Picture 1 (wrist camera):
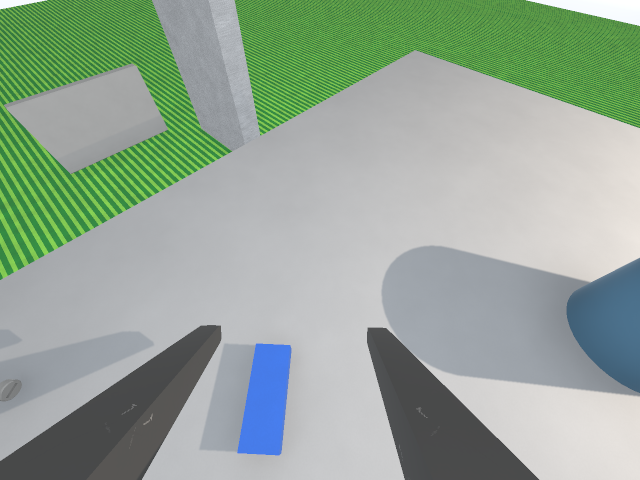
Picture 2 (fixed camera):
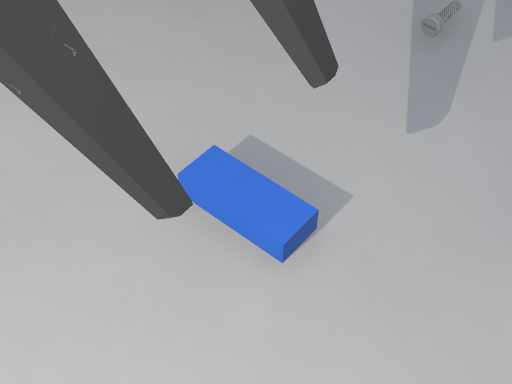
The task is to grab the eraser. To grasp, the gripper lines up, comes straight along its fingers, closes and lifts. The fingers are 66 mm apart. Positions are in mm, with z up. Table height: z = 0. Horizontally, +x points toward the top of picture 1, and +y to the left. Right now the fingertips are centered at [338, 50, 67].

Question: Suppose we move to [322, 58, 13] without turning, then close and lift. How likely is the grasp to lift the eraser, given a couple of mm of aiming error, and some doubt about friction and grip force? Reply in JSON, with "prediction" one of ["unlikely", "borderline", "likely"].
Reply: {"prediction": "borderline"}
